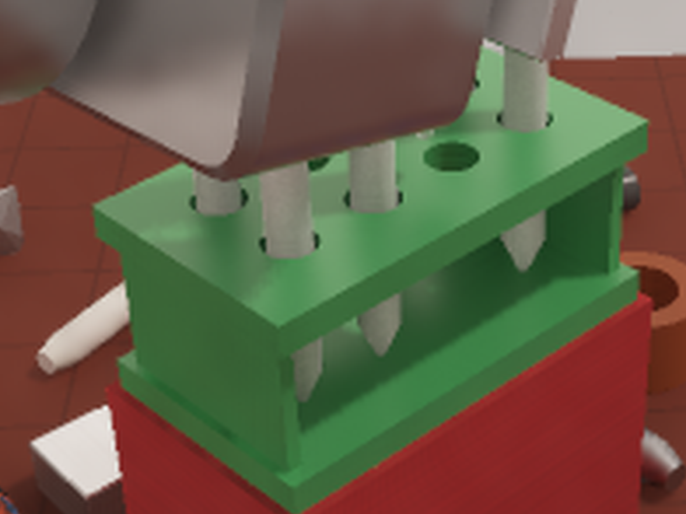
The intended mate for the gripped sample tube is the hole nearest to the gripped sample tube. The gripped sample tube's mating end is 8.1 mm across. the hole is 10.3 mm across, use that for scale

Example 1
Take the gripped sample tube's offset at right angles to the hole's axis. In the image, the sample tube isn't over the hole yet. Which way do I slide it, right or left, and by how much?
Right, 5 mm

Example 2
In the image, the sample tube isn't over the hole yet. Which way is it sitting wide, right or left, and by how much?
Left, 5 mm

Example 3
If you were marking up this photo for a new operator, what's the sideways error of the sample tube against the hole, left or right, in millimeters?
Left, 5 mm

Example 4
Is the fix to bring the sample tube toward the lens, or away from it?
Away from the lens, 6 mm.
